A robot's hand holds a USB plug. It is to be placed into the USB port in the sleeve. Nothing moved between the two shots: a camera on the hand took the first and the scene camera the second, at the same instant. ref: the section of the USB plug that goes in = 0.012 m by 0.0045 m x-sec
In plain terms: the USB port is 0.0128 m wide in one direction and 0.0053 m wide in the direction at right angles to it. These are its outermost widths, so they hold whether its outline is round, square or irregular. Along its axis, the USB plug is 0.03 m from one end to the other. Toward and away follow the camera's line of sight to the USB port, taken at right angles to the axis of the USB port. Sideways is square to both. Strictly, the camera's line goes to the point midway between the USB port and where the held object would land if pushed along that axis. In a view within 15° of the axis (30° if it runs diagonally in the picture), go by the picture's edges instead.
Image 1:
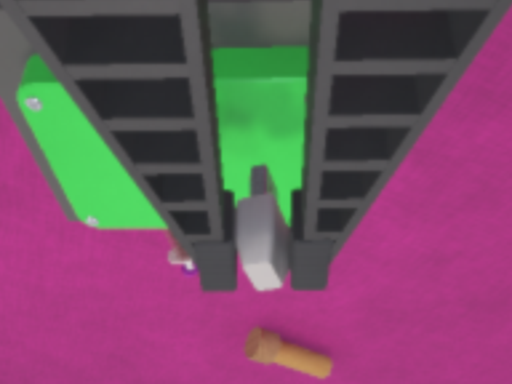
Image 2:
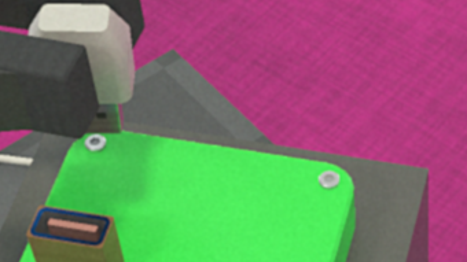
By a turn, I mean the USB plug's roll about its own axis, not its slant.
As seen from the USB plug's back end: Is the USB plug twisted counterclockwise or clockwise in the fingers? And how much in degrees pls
counterclockwise, 16°
